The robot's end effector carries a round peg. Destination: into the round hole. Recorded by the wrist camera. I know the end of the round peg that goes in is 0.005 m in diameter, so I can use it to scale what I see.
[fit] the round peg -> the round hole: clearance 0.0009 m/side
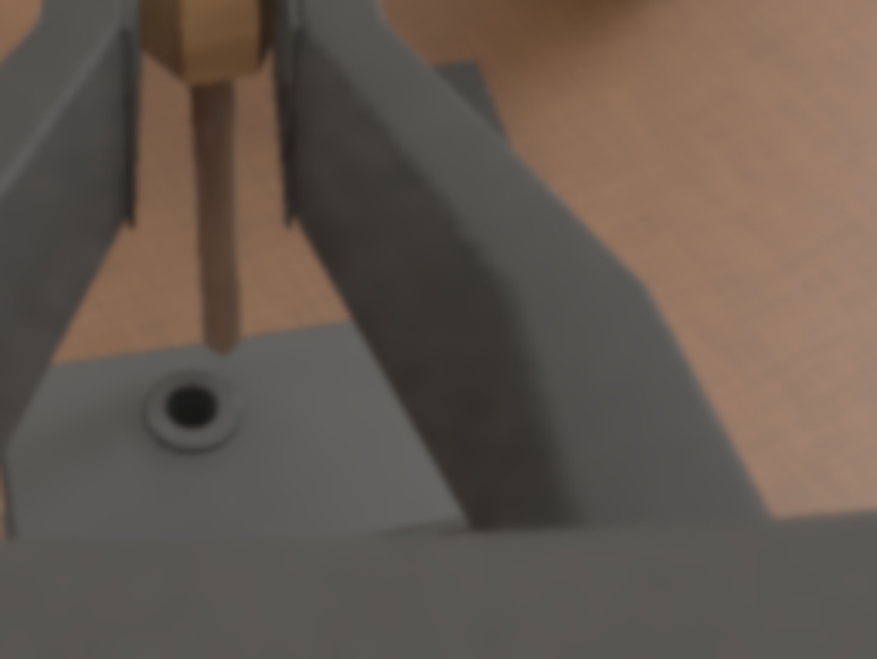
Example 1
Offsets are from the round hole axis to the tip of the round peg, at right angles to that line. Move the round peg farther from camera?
No
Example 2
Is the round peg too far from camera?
Yes
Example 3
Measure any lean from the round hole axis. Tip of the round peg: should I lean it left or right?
Left.
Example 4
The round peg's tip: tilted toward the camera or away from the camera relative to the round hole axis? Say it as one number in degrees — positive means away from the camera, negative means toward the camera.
-1
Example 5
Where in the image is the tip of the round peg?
(222, 351)
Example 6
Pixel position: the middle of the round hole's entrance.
(191, 407)
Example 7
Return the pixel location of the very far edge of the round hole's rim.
(192, 384)
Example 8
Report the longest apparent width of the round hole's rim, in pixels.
55
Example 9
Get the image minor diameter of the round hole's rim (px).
45
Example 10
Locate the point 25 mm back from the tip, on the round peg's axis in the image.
(217, 220)
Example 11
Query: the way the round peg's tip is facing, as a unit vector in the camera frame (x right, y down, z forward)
[0.02, 0.76, 0.65]
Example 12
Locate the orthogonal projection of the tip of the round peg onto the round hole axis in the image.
(191, 401)
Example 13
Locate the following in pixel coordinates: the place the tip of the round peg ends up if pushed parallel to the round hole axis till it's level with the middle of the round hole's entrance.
(222, 356)
